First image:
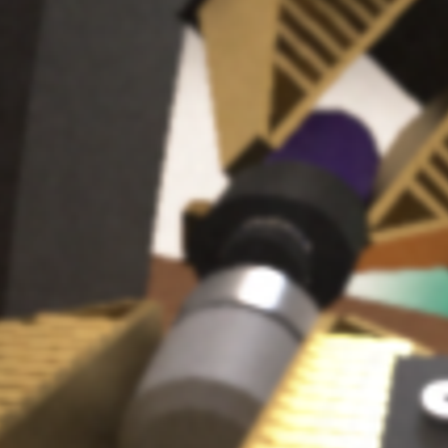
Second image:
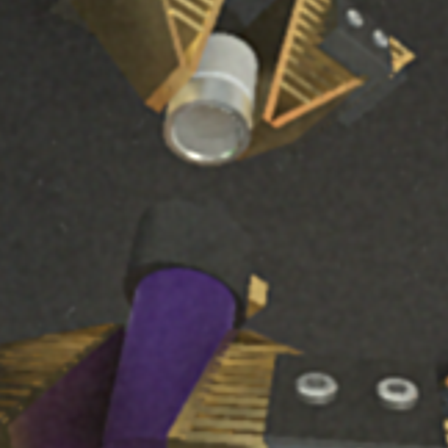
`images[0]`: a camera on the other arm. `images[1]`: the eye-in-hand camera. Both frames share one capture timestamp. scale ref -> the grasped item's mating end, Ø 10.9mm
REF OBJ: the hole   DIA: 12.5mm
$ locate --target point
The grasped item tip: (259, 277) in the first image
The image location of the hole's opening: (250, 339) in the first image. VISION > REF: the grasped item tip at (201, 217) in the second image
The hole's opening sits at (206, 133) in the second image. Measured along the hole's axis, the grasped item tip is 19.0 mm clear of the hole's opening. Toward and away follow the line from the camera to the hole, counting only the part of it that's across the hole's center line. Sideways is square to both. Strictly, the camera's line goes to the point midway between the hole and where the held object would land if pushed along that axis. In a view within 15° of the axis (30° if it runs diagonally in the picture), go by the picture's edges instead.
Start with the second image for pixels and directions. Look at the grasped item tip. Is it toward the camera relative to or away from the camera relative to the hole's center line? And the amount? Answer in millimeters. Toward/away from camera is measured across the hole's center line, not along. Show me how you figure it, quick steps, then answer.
The second image: tip at (201, 217), hole at (206, 133)
The first image: tip at (259, 277), hole at (250, 339)
Let g be the gap along the axis, d the offset away from the second image's camera, and s the offset to the right in the second image
s ≈ 1.2 mm
In the second image it looks 14.3 mm out along the axis: 0.64 g + 0.77 d = 14.3
In the first image it looks 7.2 mm out along the axis: 0.49 g - 0.85 d + 0.17 s = 7.2
Solving: g = 19.0 mm, d = 2.7 mm
So: away, 2.7 mm

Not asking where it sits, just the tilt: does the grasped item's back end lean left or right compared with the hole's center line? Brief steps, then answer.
Tip at (201, 217)
30 mm back along its center line: (174, 360)
If it were straight, that would be at (184, 362)
The difference has a component of 10.2 px left
At about 6.76 px/mm, that's 10.2 / 6.76 = 1.5 mm
Its back end leans asin(1.5 / 30) = 3° that way, so its tip points right
So: left

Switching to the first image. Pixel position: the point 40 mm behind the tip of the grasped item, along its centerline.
(320, 171)

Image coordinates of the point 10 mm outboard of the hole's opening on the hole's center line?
(267, 298)

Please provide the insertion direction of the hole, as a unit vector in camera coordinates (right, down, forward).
[-0.06, 0.54, -0.84]

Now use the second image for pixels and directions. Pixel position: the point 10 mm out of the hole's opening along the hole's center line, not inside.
(201, 168)

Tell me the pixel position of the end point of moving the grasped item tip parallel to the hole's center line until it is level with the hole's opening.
(211, 145)

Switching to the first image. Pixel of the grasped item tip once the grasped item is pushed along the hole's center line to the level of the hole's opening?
(227, 353)

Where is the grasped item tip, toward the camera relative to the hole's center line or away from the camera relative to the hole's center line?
away

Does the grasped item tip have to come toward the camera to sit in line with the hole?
yes

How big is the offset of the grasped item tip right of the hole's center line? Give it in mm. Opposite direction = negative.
-1.7

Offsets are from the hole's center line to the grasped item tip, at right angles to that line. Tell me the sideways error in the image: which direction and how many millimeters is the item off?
Left, 1.7 mm
